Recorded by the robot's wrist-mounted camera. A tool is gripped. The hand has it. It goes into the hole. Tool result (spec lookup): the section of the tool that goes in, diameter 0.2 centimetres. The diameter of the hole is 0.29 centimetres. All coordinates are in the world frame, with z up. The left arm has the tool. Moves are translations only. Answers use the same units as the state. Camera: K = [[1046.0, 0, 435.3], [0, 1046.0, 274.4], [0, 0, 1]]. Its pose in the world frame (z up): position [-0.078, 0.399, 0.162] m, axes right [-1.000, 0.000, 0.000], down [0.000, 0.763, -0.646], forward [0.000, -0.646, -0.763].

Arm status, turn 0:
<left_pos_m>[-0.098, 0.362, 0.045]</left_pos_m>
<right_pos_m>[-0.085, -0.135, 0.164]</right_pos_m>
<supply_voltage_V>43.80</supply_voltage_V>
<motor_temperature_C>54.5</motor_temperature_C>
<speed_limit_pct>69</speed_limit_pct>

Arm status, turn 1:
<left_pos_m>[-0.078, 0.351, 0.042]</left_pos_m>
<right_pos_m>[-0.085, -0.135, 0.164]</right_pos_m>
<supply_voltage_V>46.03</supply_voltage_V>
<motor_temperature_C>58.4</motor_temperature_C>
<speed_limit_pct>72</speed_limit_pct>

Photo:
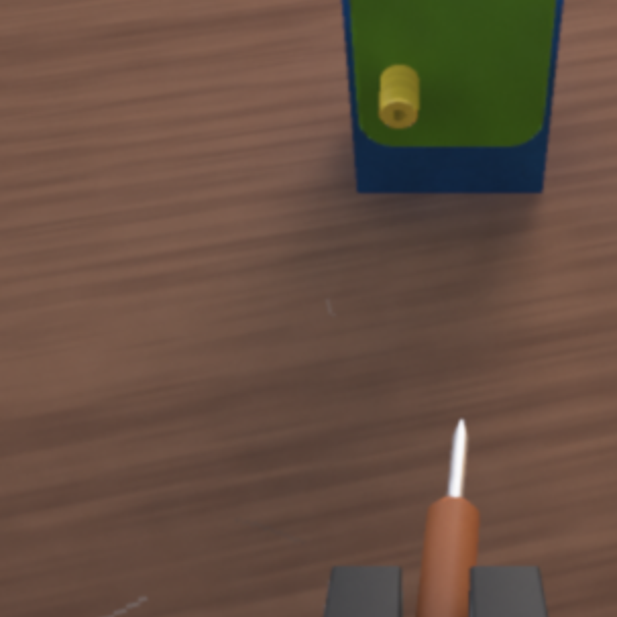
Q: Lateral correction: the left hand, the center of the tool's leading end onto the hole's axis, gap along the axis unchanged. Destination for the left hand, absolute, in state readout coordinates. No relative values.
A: [-0.067, 0.351, 0.033]
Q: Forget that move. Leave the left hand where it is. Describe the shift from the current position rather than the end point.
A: [0.000, 0.000, 0.000]
